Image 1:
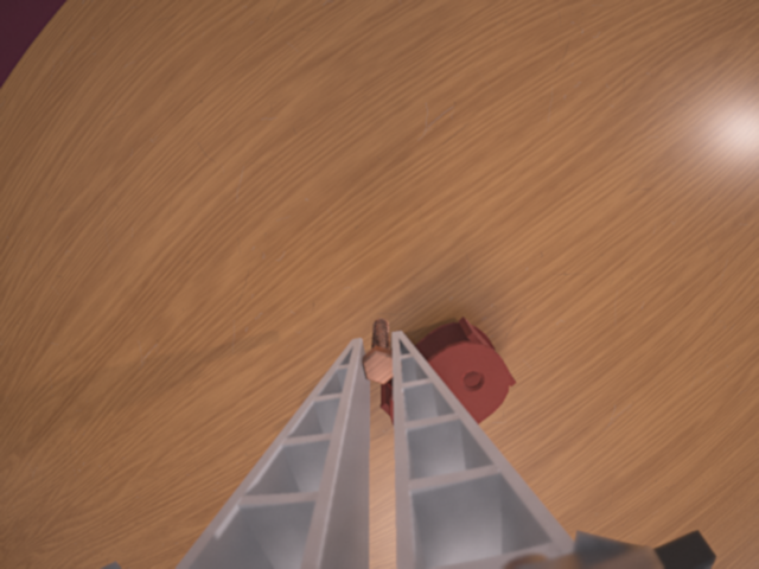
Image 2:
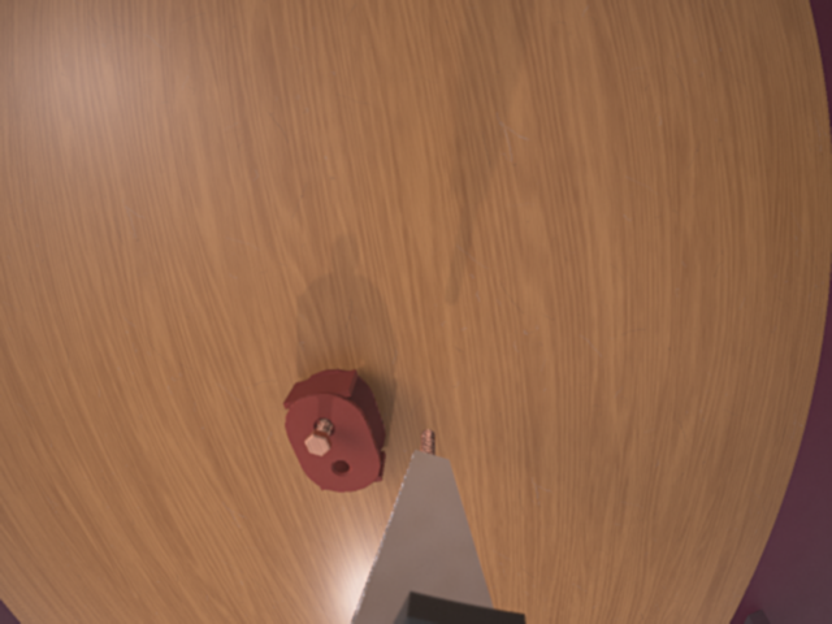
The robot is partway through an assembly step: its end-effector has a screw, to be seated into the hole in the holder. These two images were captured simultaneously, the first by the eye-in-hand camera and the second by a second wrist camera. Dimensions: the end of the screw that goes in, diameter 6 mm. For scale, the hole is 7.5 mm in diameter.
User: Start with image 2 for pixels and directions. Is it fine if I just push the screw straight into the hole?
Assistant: Not yet. Move the screw 34.7 mm to the left and 27.2 mm further from the camera. Then slide it straight in.
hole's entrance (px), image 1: (472, 380)
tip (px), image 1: (381, 325)
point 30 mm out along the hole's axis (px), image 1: (489, 419)
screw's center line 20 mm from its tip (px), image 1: (380, 345)
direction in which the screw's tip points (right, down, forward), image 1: [0.01, -0.25, 0.97]
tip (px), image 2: (428, 434)
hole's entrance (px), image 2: (341, 468)
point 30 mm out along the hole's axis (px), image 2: (328, 512)
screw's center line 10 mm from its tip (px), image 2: (428, 448)
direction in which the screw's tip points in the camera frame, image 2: [0.03, -0.32, 0.95]
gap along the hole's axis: 2.8 mm
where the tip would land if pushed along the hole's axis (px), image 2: (428, 431)
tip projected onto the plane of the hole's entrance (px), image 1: (381, 323)
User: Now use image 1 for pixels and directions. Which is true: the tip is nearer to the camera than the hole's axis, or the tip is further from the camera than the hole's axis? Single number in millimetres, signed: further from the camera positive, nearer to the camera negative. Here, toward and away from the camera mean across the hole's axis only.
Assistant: -33.3
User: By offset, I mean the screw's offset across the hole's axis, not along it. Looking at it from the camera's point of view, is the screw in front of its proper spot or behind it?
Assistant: front
